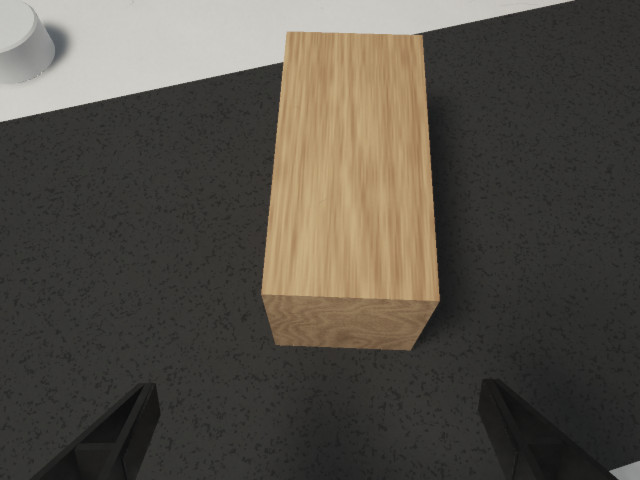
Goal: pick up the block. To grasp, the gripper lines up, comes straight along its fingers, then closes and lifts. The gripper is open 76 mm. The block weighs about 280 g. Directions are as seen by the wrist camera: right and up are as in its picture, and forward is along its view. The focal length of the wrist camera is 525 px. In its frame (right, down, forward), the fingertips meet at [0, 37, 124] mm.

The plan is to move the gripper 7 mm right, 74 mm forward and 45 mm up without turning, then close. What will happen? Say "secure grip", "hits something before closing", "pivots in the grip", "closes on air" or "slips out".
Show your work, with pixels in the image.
Open fingertips: [237, 221] and [438, 218]
Their height above the table: 55 mm
Way in: clear.
The fingers overlap it by 18 mm from their tips.
Width at the pads: 60 mm
Once gripped, the pads press on it about 5° from head-on.
Weight: about 280 g
Center of mass: [348, 191]
The pads can hold that.
Answer: secure grip

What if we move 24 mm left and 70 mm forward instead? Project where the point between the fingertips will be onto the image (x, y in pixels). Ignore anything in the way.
[255, 340]

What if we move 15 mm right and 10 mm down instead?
[382, 439]

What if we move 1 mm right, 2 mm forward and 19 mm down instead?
[322, 473]

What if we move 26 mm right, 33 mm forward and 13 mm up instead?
[406, 321]

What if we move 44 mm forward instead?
[319, 355]
